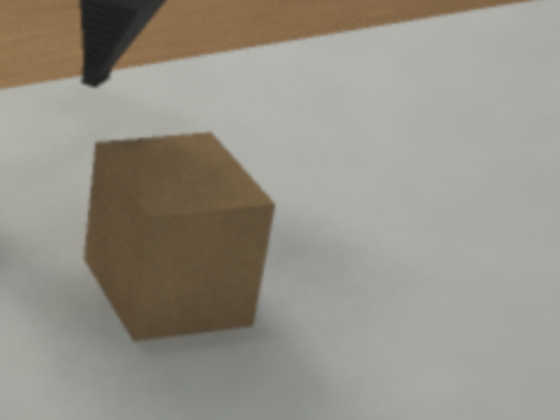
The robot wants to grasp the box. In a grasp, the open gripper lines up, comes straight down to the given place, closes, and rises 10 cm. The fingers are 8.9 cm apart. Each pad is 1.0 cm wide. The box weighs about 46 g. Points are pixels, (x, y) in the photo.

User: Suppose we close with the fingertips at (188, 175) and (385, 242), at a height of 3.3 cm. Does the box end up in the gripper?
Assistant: No
